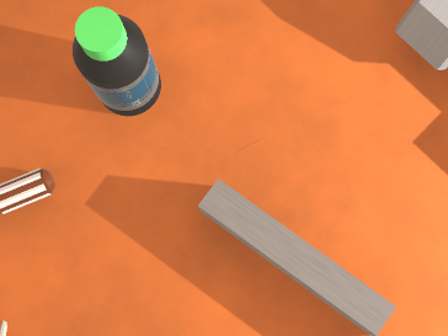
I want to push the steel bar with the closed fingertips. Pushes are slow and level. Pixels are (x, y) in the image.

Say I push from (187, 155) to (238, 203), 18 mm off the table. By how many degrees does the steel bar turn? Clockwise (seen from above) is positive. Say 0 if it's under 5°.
0
